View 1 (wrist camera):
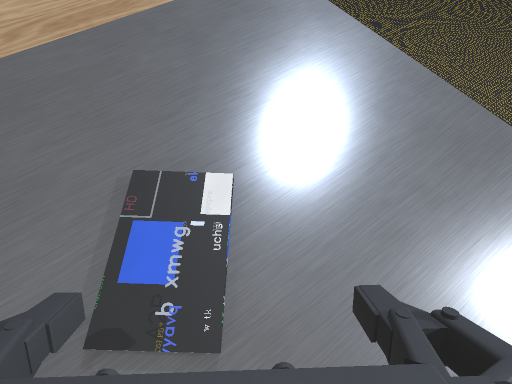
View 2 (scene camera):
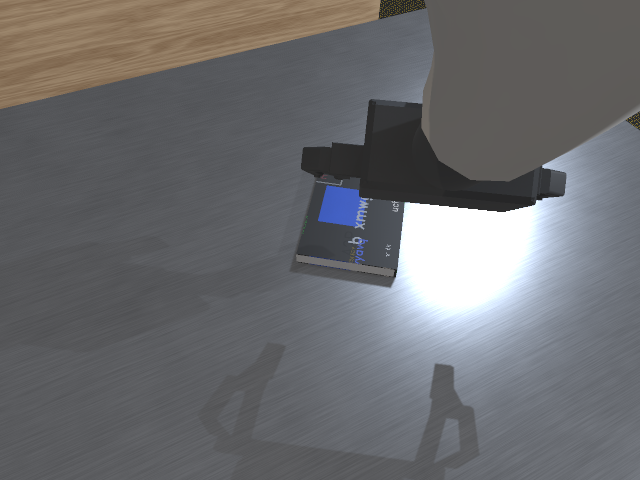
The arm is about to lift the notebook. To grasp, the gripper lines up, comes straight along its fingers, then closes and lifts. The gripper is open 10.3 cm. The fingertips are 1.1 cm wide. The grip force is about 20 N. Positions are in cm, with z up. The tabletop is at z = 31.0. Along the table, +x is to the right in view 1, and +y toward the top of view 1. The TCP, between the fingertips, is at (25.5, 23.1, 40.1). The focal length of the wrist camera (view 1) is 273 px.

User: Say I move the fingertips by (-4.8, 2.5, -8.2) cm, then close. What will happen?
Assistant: It's held firmly, and lifts cleanly.

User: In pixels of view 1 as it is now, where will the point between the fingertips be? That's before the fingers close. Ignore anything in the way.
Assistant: (163, 276)

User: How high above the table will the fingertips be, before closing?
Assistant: 0.9 cm

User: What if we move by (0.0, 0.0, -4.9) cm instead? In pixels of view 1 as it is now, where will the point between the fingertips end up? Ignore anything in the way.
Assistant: (228, 311)

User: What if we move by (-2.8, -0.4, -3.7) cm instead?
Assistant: (170, 318)
